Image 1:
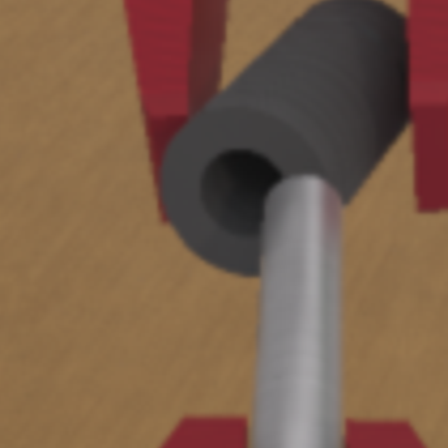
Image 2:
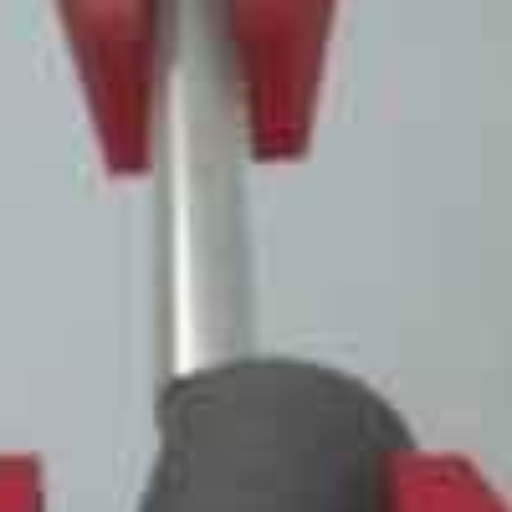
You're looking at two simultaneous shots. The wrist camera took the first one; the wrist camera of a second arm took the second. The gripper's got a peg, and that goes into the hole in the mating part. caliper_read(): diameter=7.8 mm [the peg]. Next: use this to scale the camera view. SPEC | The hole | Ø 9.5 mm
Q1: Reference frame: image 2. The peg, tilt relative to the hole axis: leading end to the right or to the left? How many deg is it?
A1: Right, 12 degrees

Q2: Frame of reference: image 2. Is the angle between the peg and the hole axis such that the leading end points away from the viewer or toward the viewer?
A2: Toward

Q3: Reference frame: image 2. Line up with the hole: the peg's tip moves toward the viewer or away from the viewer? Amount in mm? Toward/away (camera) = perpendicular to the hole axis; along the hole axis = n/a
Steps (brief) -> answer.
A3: Image 2: leading end at (206, 412), hole at (294, 449)
Image 1: leading end at (303, 211), hole at (244, 193)
Let g be the gap along the axis, d the offset away from image 2's camera, and s the offset to the right in image 2
s ≈ -6.7 mm
In image 2 it looks 0.8 mm out along the axis: 0.74 g - 0.67 d - 0.02 s = 0.8
In image 1 it looks -2.7 mm out along the axis: 0.45 g + 0.52 d + 0.73 s = -2.7
Solving: g = 2.6 mm, d = 1.9 mm
Answer: Toward, 1.9 mm
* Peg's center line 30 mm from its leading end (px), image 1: (298, 375)
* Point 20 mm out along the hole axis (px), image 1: (179, 265)
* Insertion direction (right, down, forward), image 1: [0.26, -0.45, 0.85]
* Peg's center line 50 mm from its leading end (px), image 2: (195, 59)
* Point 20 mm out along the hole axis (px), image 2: (349, 260)
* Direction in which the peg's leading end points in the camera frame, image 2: [0.02, 0.67, -0.74]
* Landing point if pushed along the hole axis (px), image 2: (198, 439)
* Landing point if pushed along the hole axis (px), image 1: (311, 202)

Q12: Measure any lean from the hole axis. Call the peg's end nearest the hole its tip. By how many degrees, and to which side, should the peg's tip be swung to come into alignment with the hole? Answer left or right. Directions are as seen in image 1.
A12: 15 degrees, right
